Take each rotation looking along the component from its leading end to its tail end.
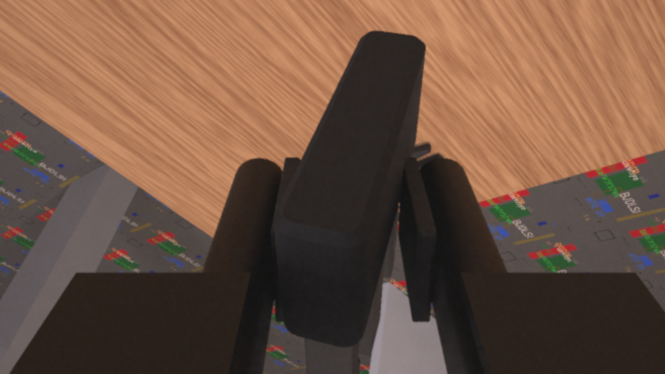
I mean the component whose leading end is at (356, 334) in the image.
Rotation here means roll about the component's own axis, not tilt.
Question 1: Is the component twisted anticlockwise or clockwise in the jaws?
Anticlockwise
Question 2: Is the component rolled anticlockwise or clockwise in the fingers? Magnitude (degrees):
Anticlockwise, 15 deg
